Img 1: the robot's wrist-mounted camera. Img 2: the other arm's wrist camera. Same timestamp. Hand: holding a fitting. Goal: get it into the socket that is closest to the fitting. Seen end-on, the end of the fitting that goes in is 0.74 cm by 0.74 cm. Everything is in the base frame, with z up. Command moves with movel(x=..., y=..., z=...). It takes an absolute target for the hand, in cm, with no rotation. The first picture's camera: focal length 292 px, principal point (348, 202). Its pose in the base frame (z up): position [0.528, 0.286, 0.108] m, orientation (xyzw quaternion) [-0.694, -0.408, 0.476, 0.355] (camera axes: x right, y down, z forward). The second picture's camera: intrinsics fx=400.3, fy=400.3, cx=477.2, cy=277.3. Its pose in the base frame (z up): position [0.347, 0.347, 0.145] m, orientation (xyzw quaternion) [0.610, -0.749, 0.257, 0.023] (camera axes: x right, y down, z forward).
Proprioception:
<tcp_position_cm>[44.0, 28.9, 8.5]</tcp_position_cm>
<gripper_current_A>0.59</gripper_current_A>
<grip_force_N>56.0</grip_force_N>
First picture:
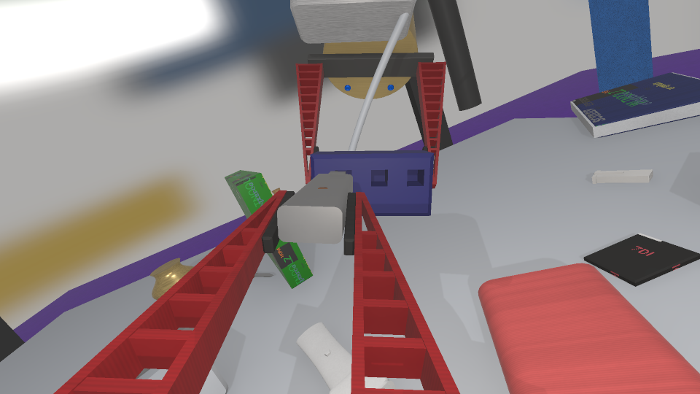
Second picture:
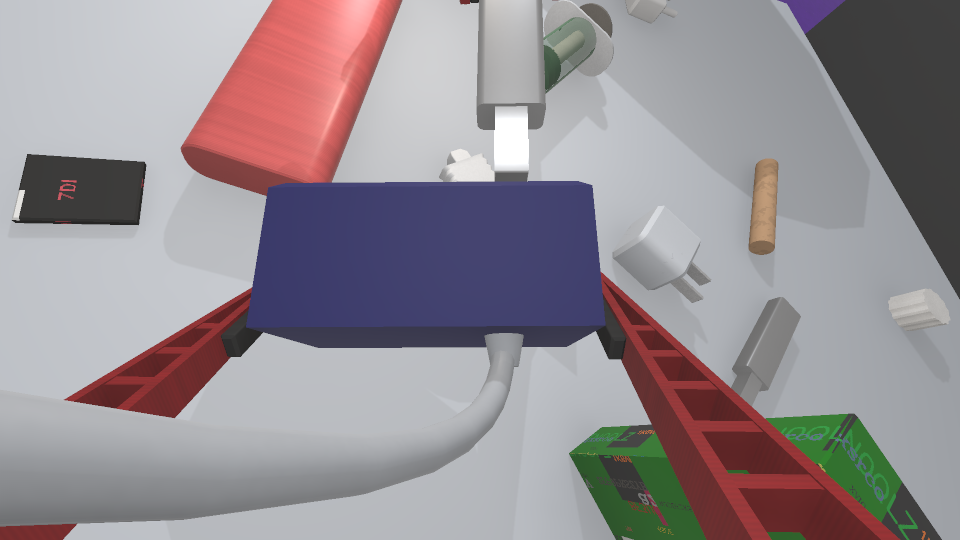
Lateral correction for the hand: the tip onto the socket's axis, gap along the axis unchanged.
movel(x=44.1, y=29.1, z=8.4)

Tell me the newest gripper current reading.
0.59 A
